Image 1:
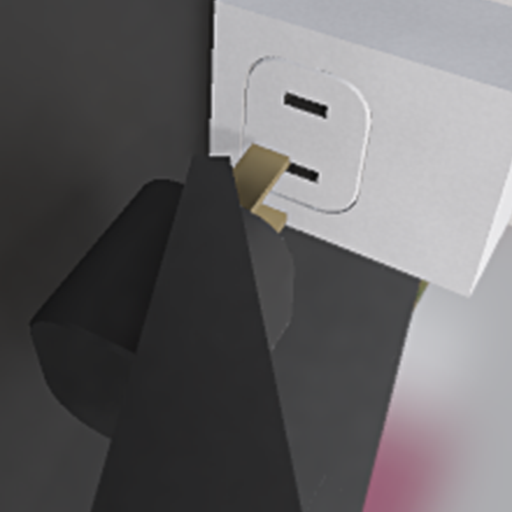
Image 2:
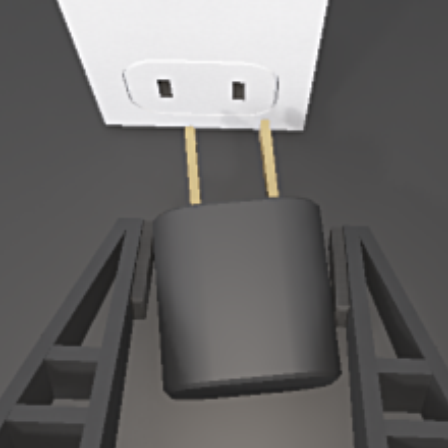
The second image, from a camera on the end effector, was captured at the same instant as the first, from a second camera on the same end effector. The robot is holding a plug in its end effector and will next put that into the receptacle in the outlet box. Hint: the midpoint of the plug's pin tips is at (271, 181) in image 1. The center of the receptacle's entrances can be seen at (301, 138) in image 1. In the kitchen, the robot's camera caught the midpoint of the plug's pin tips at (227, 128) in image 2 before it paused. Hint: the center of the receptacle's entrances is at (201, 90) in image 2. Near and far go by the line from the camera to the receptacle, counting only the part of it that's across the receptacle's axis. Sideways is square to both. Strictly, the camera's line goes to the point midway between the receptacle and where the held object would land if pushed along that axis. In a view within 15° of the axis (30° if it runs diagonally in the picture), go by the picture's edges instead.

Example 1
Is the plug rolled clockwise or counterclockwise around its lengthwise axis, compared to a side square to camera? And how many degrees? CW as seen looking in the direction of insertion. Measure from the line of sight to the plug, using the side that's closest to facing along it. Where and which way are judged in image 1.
counterclockwise, 23 degrees

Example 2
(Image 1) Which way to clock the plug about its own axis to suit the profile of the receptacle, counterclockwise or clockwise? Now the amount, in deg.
0 degrees

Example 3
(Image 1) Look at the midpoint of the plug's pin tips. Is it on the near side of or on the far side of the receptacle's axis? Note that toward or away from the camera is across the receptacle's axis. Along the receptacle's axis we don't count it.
far side

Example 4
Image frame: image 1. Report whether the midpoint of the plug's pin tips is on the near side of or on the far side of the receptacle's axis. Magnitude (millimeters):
far side, 4.8 mm

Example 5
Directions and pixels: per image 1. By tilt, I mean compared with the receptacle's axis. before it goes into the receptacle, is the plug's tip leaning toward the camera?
yes

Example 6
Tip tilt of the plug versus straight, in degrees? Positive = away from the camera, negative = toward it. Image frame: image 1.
-7°
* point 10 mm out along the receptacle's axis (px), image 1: (271, 174)
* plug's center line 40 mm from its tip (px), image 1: (128, 377)
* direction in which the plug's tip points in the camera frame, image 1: [0.52, -0.67, 0.54]
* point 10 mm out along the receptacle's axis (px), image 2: (198, 143)
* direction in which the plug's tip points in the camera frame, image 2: [-0.09, -0.95, 0.31]
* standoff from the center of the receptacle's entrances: 6.4 mm
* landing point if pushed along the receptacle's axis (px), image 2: (228, 94)
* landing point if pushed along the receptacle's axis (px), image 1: (290, 158)
